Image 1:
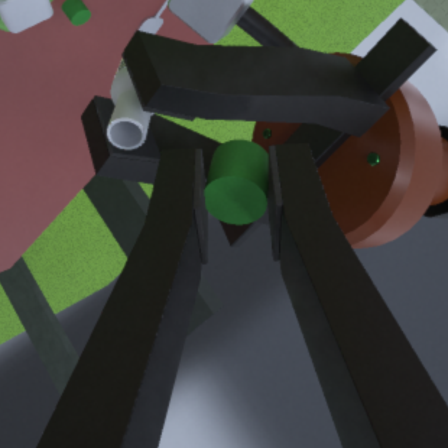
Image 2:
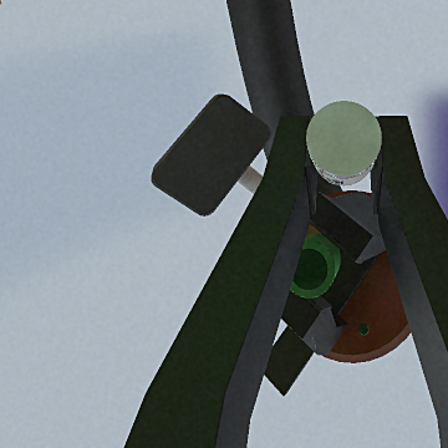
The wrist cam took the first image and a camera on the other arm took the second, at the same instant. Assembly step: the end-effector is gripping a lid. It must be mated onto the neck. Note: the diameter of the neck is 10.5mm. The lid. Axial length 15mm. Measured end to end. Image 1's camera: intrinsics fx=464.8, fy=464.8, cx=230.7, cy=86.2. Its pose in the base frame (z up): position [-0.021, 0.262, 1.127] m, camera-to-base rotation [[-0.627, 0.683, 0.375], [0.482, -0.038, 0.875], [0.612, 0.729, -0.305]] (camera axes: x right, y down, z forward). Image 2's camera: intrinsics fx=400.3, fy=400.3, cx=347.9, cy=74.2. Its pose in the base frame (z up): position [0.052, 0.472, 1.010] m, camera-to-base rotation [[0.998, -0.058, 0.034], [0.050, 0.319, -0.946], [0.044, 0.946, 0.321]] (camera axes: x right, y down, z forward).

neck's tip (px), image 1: (126, 134)
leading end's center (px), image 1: (241, 162)
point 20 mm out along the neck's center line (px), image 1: (111, 184)
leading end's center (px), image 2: (308, 269)
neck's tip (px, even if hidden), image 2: (344, 165)
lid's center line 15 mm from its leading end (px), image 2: (316, 259)
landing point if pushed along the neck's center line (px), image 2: (308, 269)
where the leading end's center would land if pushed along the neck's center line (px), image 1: (241, 159)

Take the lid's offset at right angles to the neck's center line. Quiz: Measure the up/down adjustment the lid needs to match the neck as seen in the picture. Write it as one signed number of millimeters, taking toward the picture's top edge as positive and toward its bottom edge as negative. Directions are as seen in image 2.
+31 mm

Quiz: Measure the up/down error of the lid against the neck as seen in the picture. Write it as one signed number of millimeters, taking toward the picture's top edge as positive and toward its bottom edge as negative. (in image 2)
-31 mm

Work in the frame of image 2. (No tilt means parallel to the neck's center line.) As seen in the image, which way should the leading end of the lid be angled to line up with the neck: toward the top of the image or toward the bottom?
top

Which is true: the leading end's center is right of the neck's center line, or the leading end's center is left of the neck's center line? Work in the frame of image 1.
right

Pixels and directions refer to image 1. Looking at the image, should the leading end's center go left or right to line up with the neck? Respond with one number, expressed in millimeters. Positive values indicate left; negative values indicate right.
32
